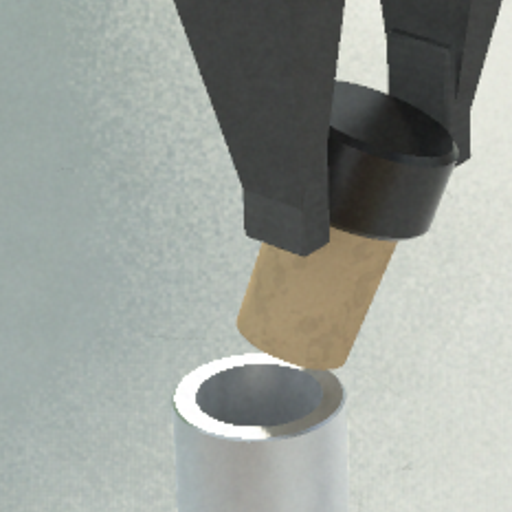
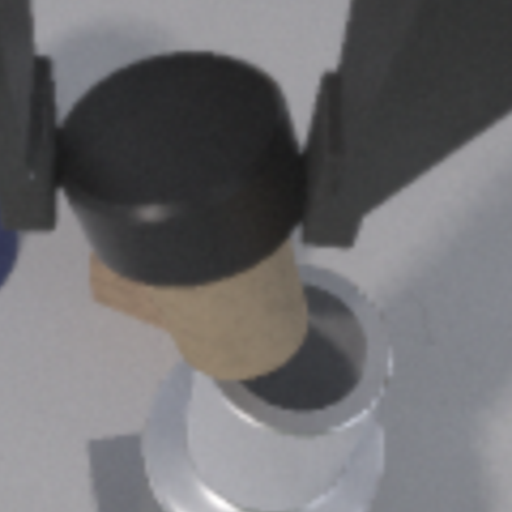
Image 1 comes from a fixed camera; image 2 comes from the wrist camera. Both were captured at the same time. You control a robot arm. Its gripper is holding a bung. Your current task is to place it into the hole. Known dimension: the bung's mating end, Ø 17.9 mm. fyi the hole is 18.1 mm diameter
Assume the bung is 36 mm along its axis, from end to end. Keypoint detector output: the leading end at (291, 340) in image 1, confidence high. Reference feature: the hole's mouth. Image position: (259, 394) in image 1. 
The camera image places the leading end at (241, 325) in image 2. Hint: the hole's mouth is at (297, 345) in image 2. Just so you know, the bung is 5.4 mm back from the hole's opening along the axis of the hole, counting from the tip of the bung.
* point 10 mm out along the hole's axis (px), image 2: (307, 314)
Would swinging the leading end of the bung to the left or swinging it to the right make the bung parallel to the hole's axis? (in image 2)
left
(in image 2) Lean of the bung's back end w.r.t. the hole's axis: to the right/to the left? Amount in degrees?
left, 20°
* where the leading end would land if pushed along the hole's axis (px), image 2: (237, 341)
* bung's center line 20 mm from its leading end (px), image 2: (202, 220)
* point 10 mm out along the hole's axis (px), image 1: (256, 332)
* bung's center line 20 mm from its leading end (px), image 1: (338, 216)
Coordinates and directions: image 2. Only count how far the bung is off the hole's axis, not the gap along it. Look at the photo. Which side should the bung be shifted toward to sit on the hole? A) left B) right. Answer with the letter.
B
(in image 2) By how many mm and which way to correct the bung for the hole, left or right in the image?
7 mm right
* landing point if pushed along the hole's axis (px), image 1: (292, 373)
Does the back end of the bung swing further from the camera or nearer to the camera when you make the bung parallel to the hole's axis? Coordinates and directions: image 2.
nearer
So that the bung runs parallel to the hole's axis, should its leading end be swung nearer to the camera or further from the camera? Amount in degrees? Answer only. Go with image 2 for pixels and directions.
further, 9°
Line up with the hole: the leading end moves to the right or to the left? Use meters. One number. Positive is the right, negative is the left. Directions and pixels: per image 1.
-0.005
